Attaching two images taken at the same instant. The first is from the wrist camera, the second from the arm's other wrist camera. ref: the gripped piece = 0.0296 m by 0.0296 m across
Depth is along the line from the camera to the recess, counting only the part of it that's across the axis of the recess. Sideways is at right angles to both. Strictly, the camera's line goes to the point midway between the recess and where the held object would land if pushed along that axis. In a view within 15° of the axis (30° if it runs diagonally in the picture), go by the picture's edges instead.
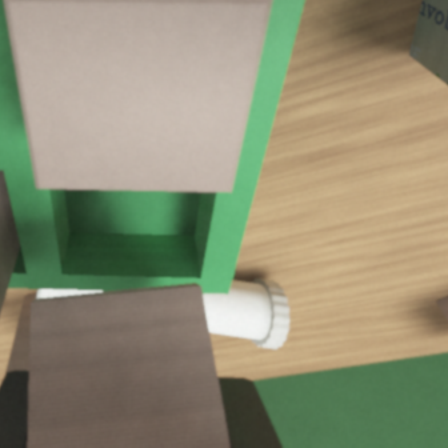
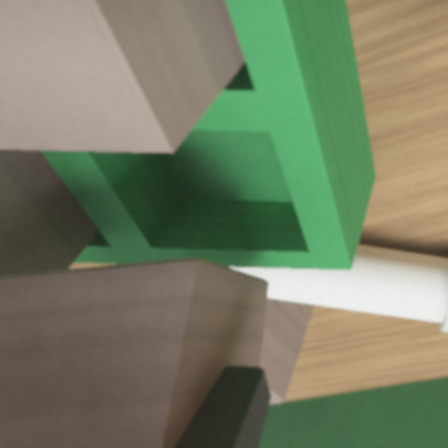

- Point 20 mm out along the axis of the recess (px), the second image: (141, 293)
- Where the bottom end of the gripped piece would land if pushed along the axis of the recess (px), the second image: (196, 210)
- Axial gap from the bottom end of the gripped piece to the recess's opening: 14 mm
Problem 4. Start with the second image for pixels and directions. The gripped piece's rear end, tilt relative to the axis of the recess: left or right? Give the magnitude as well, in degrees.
20.3 deg right
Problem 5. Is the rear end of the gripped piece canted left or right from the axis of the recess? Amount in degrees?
20.3 deg right
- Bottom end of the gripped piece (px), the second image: (154, 277)
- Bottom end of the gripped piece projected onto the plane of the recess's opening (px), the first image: (119, 242)
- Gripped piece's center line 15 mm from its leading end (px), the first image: (123, 386)
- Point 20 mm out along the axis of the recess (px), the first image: (130, 314)
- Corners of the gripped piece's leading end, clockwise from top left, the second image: (3, 274), (196, 257), (264, 278), (123, 292)
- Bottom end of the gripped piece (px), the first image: (116, 299)
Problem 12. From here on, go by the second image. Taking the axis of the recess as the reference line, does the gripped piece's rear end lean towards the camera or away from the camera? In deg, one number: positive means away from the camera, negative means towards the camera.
16.4
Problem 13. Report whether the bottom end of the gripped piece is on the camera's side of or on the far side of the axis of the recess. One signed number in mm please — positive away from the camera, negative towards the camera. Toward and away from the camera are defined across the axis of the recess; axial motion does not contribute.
5
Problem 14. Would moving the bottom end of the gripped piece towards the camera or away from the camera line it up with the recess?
Towards
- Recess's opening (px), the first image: (132, 230)
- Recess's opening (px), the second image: (203, 196)
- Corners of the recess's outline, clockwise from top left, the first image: (46, 170), (220, 173), (201, 278), (61, 274)
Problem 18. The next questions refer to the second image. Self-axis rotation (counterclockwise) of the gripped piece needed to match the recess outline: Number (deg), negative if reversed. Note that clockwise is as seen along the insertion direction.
0.0
